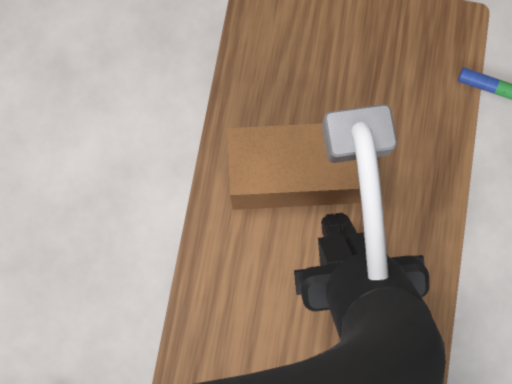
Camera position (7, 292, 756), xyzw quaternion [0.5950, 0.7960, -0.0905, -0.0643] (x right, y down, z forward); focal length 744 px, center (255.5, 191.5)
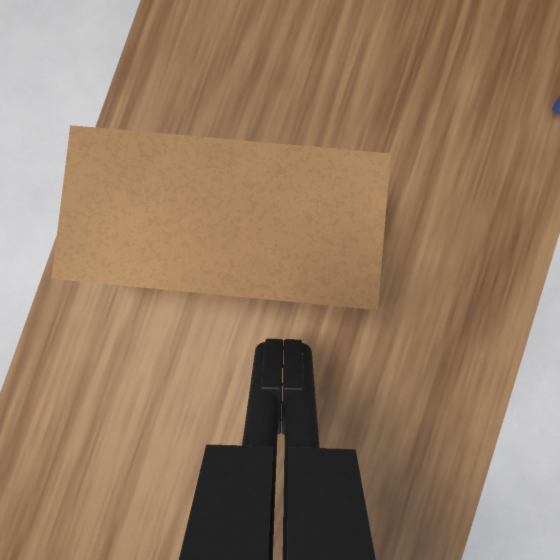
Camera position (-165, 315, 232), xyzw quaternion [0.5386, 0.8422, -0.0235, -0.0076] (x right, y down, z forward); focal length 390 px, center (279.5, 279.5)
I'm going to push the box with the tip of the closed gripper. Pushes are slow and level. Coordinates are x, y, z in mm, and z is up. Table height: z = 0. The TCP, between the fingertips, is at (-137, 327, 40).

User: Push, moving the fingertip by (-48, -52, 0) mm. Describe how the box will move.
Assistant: It slides along with almost no turn.

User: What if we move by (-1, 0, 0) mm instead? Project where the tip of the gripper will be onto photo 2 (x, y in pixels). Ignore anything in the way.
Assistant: (283, 358)
